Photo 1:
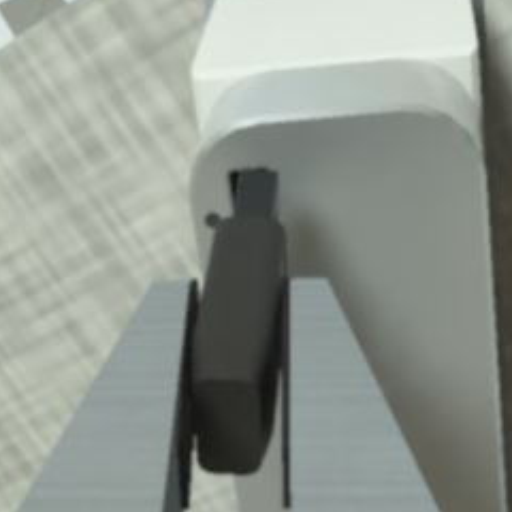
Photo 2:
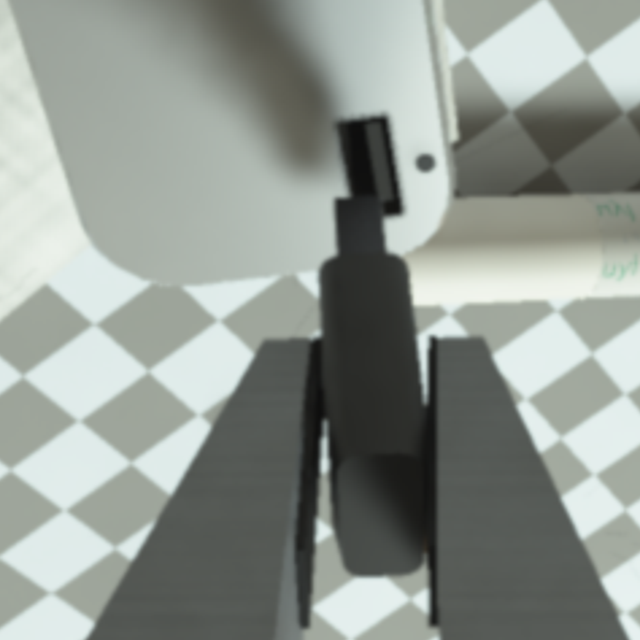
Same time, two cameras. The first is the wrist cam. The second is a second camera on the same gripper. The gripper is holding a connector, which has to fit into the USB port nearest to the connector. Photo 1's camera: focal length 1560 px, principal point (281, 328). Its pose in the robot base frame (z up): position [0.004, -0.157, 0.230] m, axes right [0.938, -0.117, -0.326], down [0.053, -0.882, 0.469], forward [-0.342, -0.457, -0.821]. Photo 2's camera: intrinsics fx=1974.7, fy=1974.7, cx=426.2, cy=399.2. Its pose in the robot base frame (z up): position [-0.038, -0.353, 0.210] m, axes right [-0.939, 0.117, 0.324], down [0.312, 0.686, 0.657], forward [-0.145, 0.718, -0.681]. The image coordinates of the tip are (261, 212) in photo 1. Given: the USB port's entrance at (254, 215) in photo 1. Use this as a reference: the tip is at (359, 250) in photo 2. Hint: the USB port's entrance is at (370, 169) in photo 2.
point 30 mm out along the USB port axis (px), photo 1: (232, 327)
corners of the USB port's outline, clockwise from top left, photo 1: (228, 171), (267, 167), (279, 259), (241, 262)
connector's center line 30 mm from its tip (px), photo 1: (236, 369)
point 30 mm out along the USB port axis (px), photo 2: (384, 393)
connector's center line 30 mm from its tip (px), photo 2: (376, 443)
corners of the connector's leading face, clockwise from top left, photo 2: (332, 196), (381, 193), (385, 301), (338, 304)
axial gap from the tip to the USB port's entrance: 0.7 cm
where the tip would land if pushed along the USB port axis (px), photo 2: (356, 199)
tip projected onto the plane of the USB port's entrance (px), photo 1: (265, 188)
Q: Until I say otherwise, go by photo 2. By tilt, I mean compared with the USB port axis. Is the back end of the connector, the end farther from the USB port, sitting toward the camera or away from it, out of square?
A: Toward the camera
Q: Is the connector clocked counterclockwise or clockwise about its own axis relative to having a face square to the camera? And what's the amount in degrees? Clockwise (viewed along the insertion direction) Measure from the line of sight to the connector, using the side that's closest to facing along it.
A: clockwise, 2°
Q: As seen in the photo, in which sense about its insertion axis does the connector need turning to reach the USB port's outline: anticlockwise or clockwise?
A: anticlockwise
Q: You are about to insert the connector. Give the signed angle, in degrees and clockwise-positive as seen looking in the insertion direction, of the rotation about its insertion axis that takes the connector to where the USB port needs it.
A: -6°
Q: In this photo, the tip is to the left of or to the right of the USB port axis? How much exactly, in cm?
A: left, 0.1 cm
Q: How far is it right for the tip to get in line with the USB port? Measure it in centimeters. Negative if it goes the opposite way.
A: +0.1
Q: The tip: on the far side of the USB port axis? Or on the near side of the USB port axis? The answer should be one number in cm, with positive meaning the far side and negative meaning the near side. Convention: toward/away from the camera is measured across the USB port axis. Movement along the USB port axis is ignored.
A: +0.4
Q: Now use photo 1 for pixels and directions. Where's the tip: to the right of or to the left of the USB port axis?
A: right
